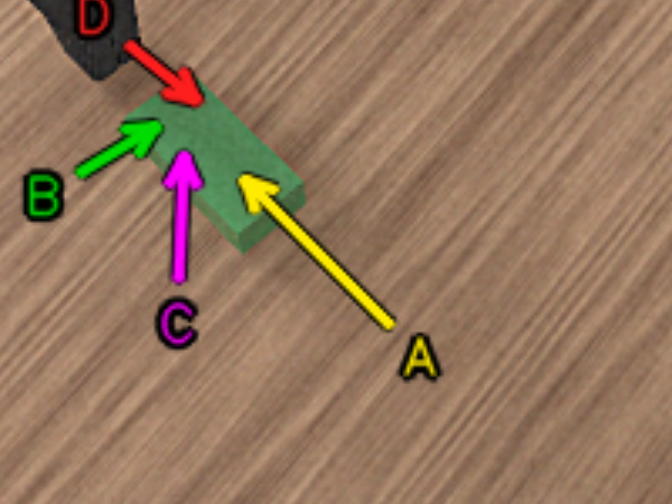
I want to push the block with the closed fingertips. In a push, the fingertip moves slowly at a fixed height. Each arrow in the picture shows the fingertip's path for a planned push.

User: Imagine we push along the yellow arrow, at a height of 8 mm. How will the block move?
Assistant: It slides along with almost no turn.
